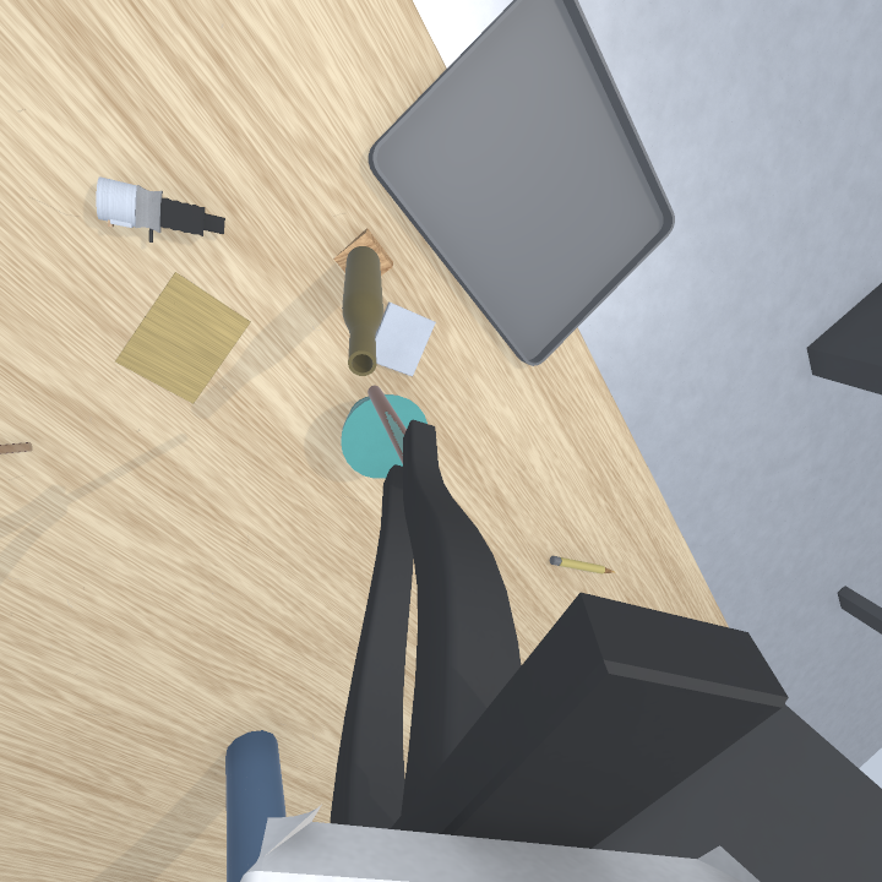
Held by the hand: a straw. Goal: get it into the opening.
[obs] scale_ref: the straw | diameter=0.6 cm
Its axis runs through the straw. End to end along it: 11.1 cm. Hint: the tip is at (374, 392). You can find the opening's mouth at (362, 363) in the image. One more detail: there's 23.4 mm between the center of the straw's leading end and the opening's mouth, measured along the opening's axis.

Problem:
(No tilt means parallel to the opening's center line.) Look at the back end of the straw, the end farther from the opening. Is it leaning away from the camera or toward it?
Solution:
Toward it

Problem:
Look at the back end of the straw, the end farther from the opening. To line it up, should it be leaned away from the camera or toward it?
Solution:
Away

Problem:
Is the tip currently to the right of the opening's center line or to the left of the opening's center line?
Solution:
right

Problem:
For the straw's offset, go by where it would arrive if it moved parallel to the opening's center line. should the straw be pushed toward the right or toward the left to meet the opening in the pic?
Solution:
toward the left
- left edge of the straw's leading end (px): (367, 392)
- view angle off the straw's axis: 12.1°
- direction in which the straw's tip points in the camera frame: [-0.22, -0.27, 0.94]
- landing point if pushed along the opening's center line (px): (373, 367)
